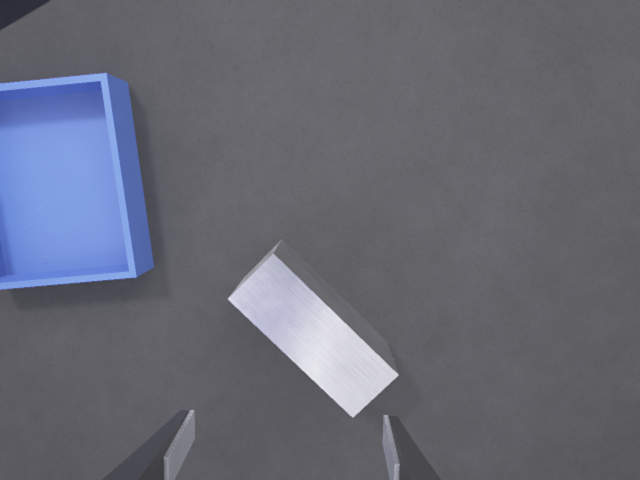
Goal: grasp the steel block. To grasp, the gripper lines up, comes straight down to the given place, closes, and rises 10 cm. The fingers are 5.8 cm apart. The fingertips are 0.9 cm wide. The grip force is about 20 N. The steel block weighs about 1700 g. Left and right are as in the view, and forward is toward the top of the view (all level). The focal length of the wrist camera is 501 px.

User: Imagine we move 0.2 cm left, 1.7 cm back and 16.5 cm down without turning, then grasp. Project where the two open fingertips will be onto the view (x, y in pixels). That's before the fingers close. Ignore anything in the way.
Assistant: (260, 319) and (351, 321)

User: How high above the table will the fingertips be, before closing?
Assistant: 2.2 cm

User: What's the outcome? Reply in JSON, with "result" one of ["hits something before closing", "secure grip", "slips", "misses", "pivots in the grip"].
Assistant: {"result": "hits something before closing"}

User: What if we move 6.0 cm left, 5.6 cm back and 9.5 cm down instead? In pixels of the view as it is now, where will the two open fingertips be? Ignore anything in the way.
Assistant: (131, 432) and (243, 435)

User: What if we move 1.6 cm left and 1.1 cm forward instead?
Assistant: (143, 389) and (332, 394)

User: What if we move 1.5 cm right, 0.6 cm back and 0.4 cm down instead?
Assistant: (245, 435) and (428, 440)

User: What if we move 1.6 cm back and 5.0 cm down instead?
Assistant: (228, 397) and (368, 401)
